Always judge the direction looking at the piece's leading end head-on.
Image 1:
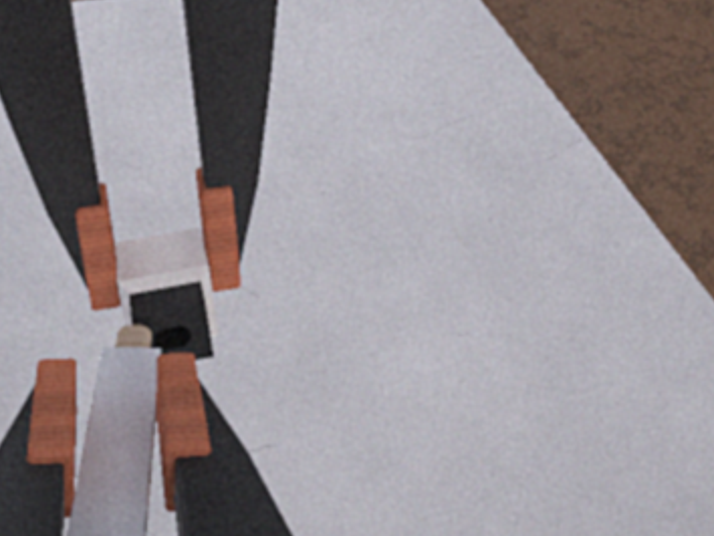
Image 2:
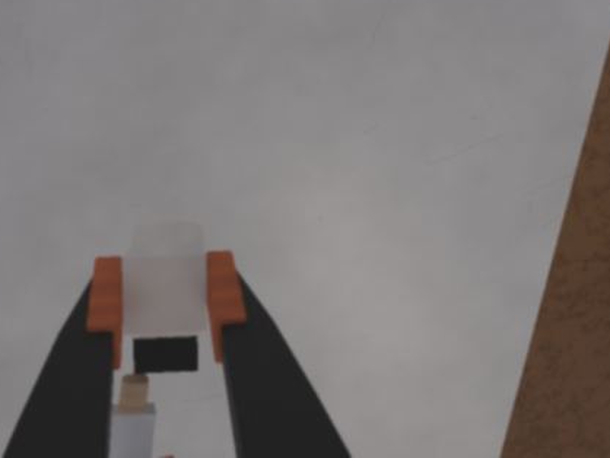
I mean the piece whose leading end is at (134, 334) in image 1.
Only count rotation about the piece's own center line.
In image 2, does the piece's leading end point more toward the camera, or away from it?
toward

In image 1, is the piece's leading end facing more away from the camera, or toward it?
away
